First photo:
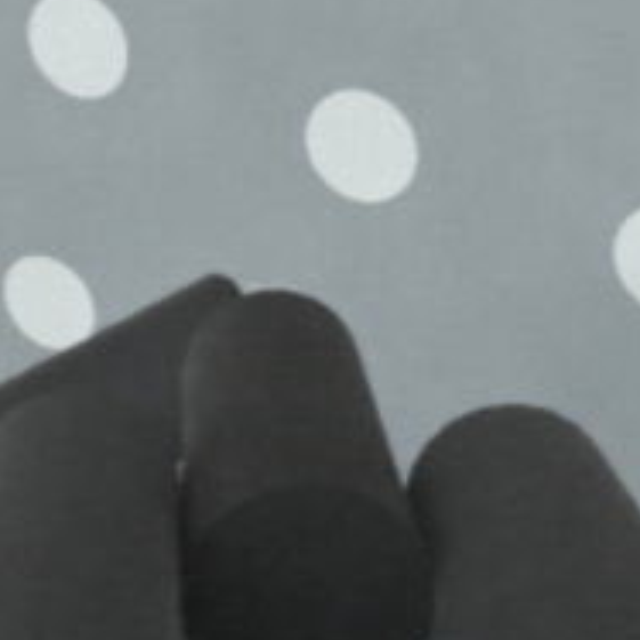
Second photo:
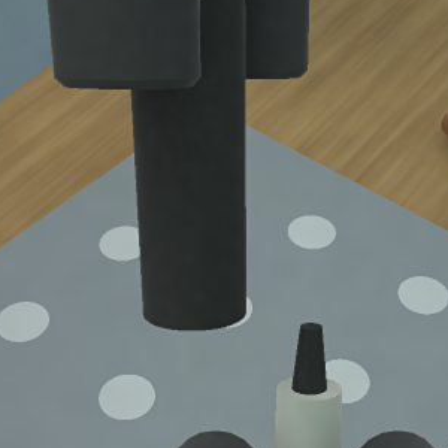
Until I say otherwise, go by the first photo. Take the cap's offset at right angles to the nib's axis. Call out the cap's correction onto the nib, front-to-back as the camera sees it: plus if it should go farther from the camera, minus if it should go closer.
+15 mm
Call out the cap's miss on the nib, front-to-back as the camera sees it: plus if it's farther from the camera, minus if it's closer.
-15 mm
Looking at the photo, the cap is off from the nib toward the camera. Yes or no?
Yes
